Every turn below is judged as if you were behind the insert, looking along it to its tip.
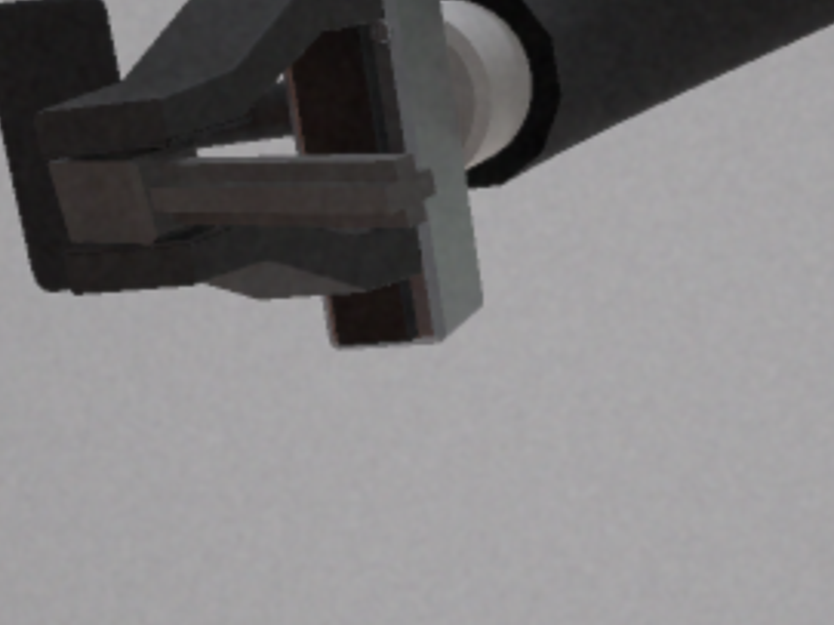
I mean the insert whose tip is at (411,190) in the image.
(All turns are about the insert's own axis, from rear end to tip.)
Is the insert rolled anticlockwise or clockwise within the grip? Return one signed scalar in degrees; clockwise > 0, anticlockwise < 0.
6
